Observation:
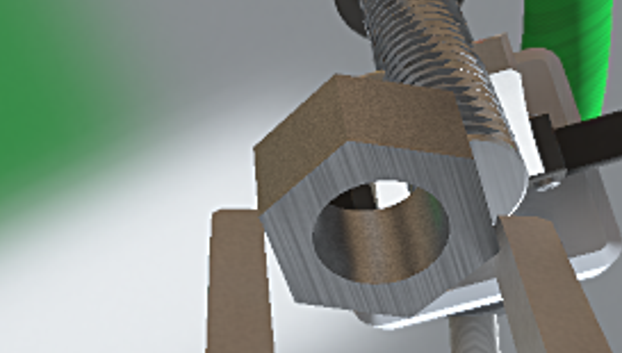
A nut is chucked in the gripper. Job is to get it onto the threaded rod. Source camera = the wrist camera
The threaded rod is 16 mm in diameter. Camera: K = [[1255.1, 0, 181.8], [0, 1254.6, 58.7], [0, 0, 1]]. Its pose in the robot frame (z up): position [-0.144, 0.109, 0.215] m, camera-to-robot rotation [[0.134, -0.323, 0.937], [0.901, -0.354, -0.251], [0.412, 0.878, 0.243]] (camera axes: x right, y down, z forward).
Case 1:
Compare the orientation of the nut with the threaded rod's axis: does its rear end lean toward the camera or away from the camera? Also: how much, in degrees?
Away, 5°
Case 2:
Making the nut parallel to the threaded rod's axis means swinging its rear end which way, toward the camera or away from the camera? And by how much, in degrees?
Toward, 5°
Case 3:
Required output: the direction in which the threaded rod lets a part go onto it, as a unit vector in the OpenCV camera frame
[0.01, -0.48, 0.88]
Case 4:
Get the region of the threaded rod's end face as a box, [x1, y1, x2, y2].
[414, 140, 524, 231]
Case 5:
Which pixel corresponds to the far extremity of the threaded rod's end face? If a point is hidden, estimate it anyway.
(480, 229)
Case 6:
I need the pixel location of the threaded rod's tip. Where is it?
(469, 186)
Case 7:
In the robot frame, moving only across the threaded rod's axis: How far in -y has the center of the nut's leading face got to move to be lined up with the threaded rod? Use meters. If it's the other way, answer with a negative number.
-0.0104
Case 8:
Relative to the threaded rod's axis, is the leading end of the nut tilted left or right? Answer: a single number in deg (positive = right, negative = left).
1
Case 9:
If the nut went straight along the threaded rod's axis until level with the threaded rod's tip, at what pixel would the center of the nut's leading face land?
(363, 148)
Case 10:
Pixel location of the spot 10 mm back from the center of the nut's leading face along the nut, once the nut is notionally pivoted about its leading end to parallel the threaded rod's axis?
(376, 208)
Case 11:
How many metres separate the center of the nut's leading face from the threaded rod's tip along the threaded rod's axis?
0.0032 m
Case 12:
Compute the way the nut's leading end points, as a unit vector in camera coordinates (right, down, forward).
[0.00, -0.56, 0.83]
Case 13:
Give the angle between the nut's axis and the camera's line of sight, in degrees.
39°
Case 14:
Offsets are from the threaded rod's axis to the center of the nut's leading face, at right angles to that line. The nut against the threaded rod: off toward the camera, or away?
toward the camera
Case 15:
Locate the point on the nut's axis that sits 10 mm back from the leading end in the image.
(376, 214)
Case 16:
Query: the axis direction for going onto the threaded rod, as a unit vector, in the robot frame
[0.98, -0.04, -0.21]
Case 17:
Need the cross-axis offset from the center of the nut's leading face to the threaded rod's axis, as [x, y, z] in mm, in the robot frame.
[2.8, 10.4, 11.2]
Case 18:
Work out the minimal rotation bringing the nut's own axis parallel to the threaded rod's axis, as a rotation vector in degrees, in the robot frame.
[-1, -5, -2]
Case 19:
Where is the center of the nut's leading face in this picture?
(366, 162)
